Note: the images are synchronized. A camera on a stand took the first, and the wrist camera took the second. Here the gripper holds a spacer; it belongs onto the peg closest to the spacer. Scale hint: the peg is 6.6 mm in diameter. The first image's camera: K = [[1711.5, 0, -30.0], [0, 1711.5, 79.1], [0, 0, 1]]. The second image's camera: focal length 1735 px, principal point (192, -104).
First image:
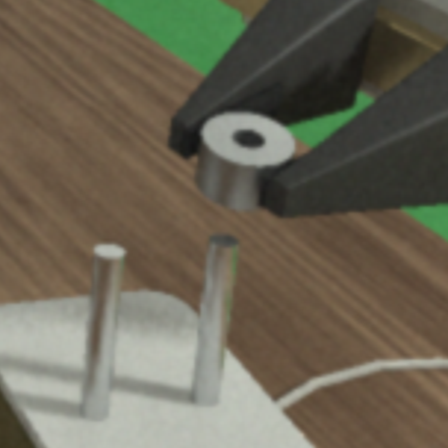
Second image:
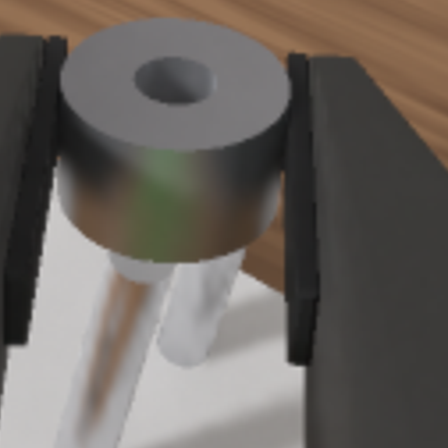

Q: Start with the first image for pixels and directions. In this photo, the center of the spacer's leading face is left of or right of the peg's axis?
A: right

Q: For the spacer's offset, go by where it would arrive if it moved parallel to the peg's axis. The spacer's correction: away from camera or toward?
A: Toward the camera.

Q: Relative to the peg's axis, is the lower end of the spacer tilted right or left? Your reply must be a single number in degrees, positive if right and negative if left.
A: -3

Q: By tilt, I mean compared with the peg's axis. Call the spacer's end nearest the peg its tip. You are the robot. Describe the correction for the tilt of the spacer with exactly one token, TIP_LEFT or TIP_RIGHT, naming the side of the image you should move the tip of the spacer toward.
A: TIP_RIGHT

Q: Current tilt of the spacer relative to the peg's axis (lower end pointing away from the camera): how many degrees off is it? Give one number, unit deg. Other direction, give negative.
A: 11

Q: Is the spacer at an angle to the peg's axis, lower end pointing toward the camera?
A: no
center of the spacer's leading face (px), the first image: (239, 184)
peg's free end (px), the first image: (223, 240)
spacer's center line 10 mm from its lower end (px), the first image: (247, 147)
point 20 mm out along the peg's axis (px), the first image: (233, 156)
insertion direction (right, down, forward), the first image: [-0.06, 0.93, 0.36]
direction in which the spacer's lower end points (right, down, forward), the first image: [-0.07, 0.84, 0.54]
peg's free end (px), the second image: (142, 256)
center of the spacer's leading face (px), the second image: (167, 192)
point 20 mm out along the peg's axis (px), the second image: (187, 106)
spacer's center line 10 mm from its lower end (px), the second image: (174, 101)
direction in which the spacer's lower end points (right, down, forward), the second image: [-0.06, 0.88, 0.48]
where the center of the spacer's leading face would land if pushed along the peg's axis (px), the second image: (140, 283)
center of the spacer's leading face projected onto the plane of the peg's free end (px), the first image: (233, 236)

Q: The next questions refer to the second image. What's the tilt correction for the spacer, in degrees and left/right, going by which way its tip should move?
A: 10° left

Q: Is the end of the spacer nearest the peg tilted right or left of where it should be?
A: right
